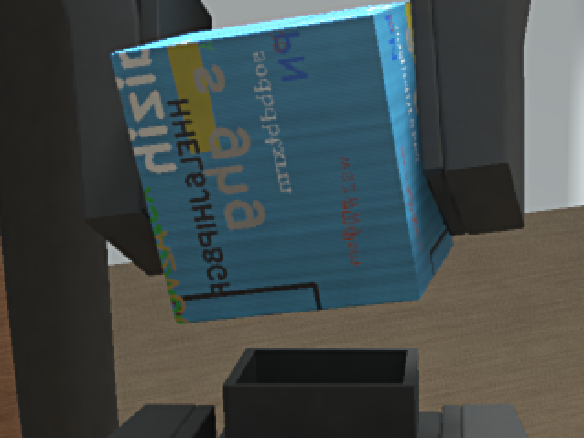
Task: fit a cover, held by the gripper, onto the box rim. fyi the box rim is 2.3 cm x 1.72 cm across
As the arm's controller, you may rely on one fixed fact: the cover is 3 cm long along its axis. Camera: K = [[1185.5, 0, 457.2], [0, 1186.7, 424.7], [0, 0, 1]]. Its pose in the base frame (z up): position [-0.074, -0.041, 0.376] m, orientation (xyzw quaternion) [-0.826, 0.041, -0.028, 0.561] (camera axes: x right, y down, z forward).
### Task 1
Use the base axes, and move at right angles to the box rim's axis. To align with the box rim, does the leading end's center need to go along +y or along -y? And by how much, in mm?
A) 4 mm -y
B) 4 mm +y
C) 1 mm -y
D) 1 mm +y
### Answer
B
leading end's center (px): (322, 284)
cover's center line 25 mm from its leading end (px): (280, 69)
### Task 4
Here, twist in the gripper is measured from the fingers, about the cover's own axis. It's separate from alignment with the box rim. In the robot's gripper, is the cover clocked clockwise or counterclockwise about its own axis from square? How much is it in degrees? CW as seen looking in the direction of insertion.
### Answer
clockwise, 4°
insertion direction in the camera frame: [0.00, 0.94, 0.33]
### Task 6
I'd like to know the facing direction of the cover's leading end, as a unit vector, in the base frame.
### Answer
[0.15, -0.01, -0.99]
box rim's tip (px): (325, 365)
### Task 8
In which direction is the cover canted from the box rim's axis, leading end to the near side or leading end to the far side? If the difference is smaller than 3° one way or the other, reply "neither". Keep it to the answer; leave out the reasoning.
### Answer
neither
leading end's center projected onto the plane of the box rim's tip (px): (326, 375)
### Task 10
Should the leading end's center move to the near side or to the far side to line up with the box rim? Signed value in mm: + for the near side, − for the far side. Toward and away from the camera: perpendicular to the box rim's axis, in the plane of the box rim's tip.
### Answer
-4
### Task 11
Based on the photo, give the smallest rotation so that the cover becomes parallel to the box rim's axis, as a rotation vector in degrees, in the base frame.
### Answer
[-2, 9, 0]
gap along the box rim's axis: 11 mm
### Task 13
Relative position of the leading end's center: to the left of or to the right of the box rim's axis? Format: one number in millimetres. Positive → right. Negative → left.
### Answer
0
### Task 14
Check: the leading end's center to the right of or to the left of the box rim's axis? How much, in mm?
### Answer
0 mm
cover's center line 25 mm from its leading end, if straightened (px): (314, 66)
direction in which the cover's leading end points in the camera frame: [0.15, 0.92, 0.37]
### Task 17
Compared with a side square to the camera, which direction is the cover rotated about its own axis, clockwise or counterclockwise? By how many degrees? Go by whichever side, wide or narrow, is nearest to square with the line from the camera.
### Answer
clockwise, 18°
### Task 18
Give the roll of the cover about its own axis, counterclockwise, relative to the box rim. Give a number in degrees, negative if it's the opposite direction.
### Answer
-9
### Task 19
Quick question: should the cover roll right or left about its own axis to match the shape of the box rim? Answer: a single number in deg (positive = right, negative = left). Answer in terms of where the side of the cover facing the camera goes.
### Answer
9
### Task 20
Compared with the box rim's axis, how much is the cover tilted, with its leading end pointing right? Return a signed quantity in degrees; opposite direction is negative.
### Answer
9
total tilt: 9°
